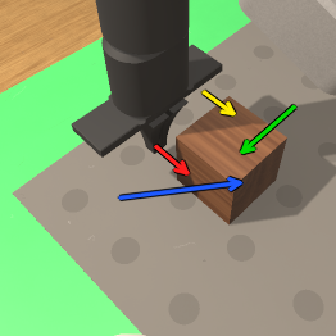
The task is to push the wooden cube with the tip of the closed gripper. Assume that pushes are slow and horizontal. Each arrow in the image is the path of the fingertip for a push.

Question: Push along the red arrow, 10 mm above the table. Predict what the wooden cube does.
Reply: It slides, and turns counterclockwise by about 15° (seen from above).
